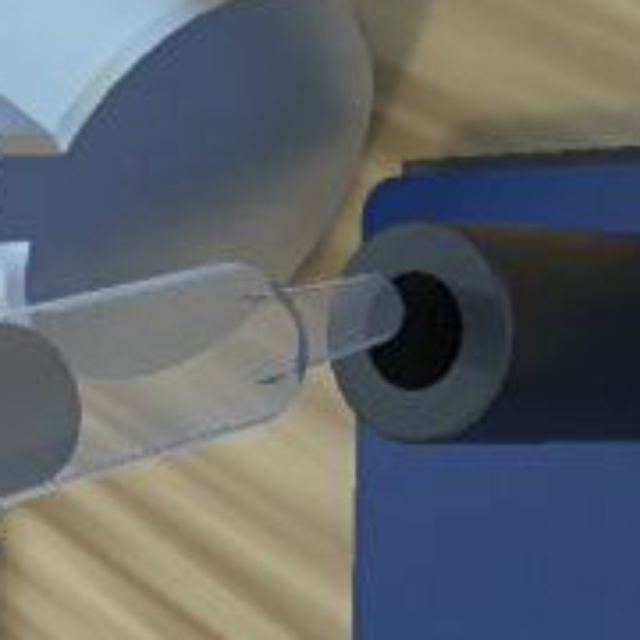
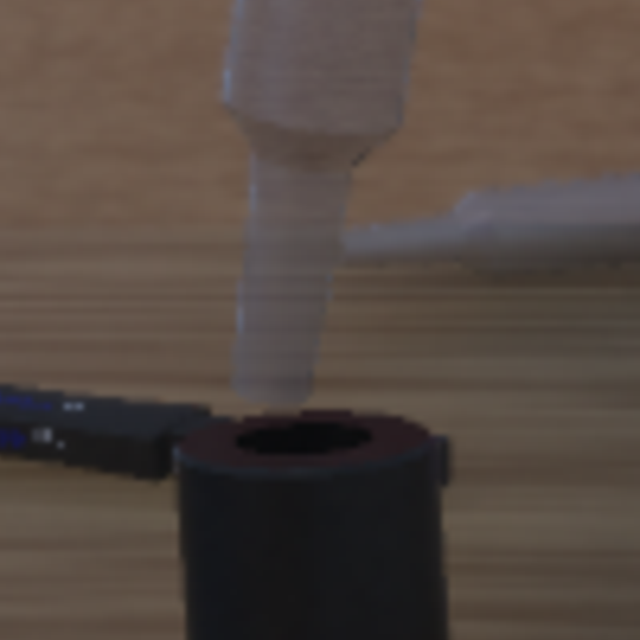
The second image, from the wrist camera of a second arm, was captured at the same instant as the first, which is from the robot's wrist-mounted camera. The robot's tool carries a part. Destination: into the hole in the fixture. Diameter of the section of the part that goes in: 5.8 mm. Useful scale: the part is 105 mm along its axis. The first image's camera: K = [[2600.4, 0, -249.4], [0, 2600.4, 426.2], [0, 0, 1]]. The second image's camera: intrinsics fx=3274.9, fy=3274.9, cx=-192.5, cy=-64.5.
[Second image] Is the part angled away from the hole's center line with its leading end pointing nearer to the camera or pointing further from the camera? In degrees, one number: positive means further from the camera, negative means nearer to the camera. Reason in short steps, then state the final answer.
If it were straight, the part would be seen about 78° from end-on
It's seen about 72° from end-on
Its tail end leans 78 - 72 = 6° nearer to the camera, so its leading end points further from the camera
Final answer: 6
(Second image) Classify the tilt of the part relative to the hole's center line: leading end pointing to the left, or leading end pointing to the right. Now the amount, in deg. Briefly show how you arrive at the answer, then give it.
Leading end at (269, 392)
20 mm back along its center line: (317, 68)
If it were straight, that would be at (245, 60)
The difference has a component of 70.7 px to the right
At about 17.17 px/mm, that's 70.7 / 17.17 = 4.1 mm
Its tail end leans asin(4.1 / 20) = 12° that way, so its leading end points to the left
Final answer: 12° left
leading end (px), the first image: (371, 308)
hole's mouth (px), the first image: (413, 330)
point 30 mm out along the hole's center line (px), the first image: (102, 321)
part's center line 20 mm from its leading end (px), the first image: (212, 351)
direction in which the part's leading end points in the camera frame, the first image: [0.67, -0.17, 0.72]
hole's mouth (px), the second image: (303, 438)
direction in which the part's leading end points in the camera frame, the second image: [-0.11, 0.97, 0.19]
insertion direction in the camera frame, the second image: [0.08, 0.99, 0.07]
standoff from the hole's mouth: 2.7 mm
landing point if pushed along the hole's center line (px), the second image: (272, 436)
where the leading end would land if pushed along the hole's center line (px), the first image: (396, 309)
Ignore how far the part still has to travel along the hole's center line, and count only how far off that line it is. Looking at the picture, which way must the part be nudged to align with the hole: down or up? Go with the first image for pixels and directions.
Down
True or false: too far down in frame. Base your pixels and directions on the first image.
False
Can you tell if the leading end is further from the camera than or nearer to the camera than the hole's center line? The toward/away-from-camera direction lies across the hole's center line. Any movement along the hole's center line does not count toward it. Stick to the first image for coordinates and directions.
further
